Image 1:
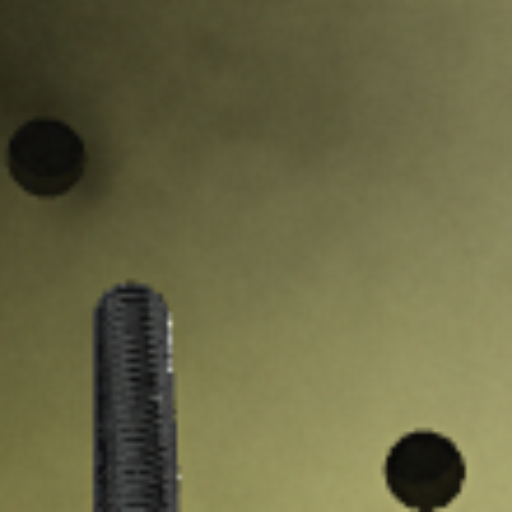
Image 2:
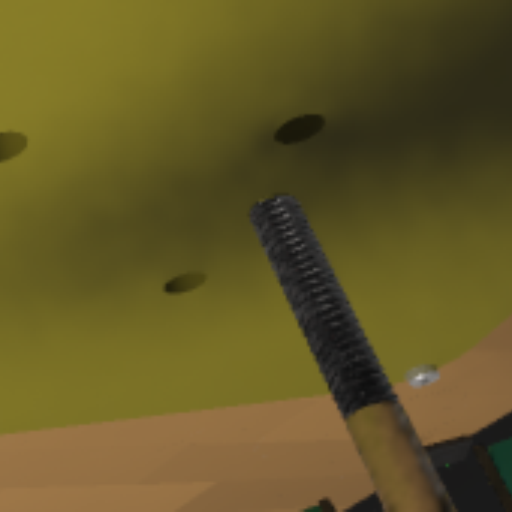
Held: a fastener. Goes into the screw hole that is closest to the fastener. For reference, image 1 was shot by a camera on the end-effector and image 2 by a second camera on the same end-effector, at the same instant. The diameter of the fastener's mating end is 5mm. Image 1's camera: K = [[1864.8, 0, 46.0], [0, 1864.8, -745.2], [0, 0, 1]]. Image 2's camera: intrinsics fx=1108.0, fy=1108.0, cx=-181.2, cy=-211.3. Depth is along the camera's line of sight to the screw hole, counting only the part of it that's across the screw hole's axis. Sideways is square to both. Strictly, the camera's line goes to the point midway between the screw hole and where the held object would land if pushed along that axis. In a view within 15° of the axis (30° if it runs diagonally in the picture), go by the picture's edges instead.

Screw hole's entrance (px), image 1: (46, 157)
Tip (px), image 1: (132, 315)
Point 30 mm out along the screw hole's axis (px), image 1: (26, 421)
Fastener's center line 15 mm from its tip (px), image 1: (136, 495)
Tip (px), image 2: (272, 208)
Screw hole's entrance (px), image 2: (299, 129)
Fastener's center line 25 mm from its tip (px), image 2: (409, 488)
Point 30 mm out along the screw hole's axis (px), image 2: (470, 439)
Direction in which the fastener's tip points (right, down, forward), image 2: [-0.09, -0.57, 0.82]
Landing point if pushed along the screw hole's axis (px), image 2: (232, 128)
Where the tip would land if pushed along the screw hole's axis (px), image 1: (130, 244)
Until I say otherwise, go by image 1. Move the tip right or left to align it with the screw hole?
Left
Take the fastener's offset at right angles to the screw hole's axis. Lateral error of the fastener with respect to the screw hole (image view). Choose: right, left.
Right
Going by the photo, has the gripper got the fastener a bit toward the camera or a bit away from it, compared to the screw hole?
A bit away from the camera, 6 mm.
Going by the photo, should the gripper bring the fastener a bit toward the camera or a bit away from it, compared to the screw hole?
A bit toward the camera, 6 mm.
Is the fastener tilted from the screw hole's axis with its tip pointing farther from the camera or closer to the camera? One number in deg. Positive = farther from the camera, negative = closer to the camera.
-7
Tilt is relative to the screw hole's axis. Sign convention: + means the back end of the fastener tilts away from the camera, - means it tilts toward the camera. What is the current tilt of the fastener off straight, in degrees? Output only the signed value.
+7
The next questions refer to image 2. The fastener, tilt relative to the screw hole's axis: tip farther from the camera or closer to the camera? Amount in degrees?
Farther, 7 degrees
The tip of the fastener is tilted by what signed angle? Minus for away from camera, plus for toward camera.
-7°
